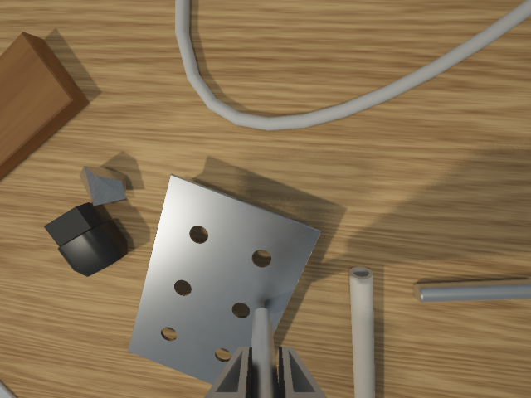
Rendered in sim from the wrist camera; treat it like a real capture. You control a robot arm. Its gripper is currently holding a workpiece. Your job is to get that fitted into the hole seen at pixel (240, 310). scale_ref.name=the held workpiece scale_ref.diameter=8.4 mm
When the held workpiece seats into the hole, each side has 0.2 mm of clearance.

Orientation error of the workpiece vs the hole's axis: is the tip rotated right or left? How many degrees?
left, 7°
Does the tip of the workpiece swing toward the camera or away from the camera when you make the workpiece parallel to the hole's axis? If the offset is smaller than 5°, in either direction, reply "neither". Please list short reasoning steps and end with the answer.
Tip at [261, 315]
30 mm back along its center line: [264, 371]
If it were straight, that would be at [249, 380]
The difference has a component of 11.4 px toward the camera
At about 2.3 px/mm, that's 11.4 / 2.3 = 5.0 mm
Its rear end leans asin(5.0 / 30) = 10° that way, so its tip points away from the camera
Answer: toward
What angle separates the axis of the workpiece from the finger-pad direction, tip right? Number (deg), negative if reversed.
-3
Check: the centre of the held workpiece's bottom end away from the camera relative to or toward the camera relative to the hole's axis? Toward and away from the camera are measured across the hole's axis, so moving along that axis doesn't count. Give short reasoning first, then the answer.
Tip at [261, 315], hole at [240, 310]
Gap along the axis ≈ 4.2 mm
Pushed straight in, it lands at [262, 308]
Its miss has a component of 7.1 px toward the camera
Scale that way ≈ 1.77 px/mm
Offset = 7.1 / 1.77 = 4.0 mm
Answer: toward
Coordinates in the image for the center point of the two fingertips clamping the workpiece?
[265, 360]
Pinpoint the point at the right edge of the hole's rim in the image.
[249, 312]
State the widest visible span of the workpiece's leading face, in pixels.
15 px
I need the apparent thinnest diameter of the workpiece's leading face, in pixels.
14 px
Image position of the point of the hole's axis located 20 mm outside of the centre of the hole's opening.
[230, 346]
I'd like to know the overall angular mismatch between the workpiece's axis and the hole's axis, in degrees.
12°
